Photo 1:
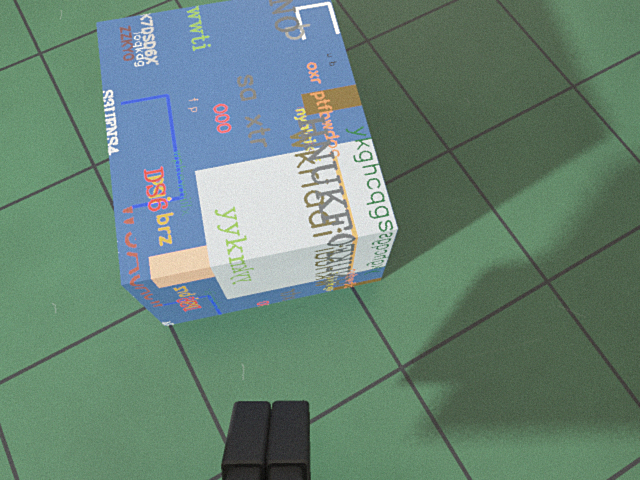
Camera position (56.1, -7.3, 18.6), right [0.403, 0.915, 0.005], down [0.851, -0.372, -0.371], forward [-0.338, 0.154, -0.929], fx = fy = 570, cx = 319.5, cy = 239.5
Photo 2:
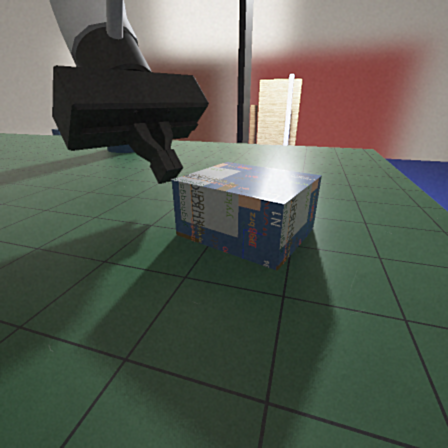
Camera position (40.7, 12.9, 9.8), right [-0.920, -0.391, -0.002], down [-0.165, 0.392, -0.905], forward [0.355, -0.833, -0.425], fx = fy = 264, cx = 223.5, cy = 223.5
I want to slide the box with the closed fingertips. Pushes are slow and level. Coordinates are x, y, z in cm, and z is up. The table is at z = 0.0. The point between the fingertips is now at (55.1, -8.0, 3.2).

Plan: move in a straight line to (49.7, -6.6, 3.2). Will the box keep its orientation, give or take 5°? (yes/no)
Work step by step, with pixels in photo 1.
The push goes from (273, 441) to (249, 239).
In photo 1, it goes mostly up.
The center of mass is at (244, 157). Projected to the push's height, it's at (241, 142).
The push's line passes through the center of mass.
Pushing up, through the center of mass, slides it with almost no turn.
Answer: yes

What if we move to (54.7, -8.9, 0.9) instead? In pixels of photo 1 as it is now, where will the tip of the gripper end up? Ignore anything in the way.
(244, 443)

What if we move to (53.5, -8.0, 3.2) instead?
(249, 381)
